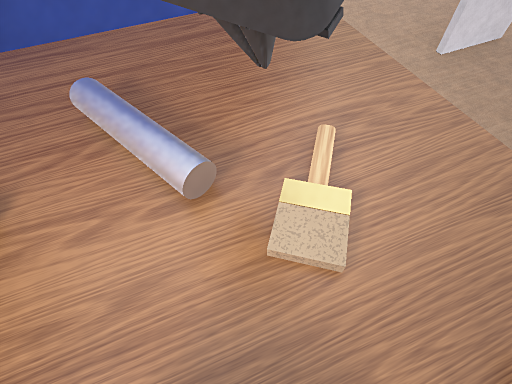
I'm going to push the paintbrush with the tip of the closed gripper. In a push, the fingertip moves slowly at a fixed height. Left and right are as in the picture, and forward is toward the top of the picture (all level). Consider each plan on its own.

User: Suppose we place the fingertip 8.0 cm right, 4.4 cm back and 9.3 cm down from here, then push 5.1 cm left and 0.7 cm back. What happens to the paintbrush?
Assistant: It slides, and turns counterclockwise by about 20° (seen from above).

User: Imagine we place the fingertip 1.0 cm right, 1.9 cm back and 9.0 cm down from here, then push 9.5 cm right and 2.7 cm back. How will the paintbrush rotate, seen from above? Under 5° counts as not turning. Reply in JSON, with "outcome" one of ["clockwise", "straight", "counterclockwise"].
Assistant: {"outcome": "clockwise"}
